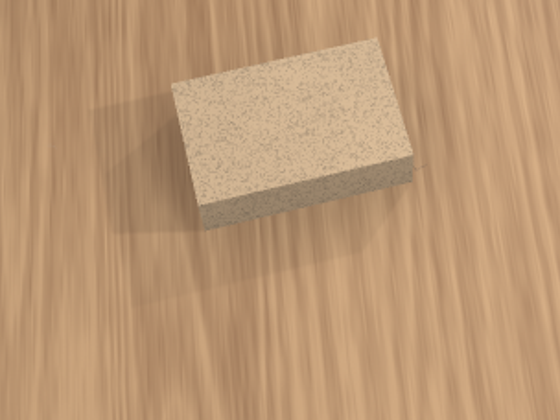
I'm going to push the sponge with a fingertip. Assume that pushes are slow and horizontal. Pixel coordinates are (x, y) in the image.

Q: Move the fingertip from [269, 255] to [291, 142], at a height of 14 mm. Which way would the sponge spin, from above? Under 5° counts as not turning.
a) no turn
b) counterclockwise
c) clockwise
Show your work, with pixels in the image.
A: In the image, it goes mostly up.
The center of mass is at [292, 133].
The push's line passes through the center of mass.
Pushing up, through the center of mass, slides it with almost no turn.
Answer: a
